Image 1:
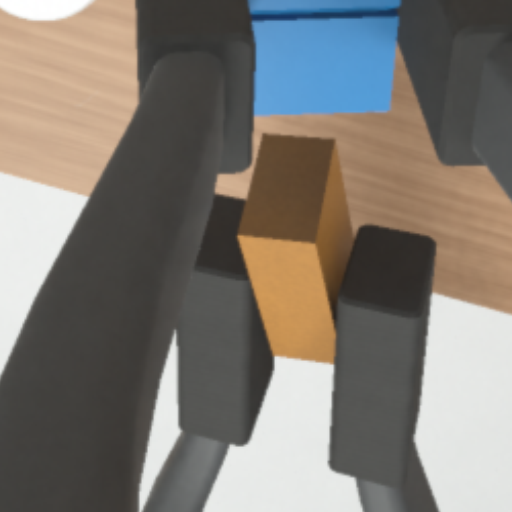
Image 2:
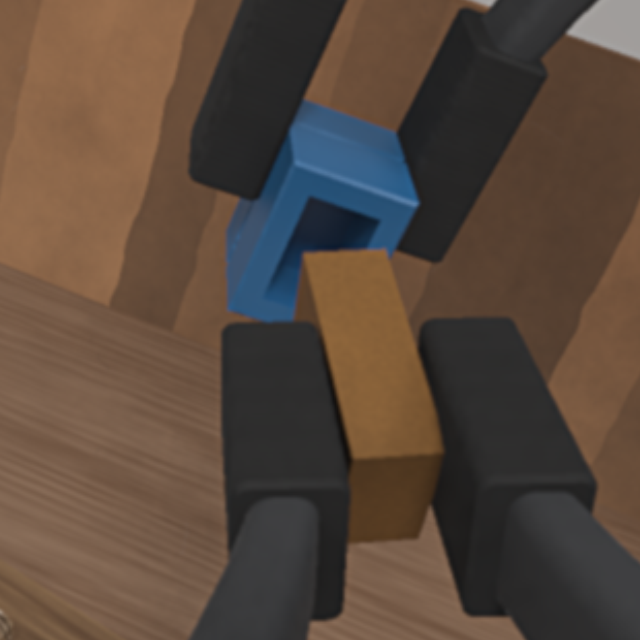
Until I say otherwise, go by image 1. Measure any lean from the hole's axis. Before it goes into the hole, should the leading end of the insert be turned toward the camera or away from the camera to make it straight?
away
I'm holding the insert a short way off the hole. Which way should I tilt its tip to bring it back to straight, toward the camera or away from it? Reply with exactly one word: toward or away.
away
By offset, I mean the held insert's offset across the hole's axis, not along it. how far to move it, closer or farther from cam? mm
farther, 3.7 mm
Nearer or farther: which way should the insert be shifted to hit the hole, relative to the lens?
Farther
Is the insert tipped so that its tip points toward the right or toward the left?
Its tip points toward the left.
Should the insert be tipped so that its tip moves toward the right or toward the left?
Its tip should move toward the right.
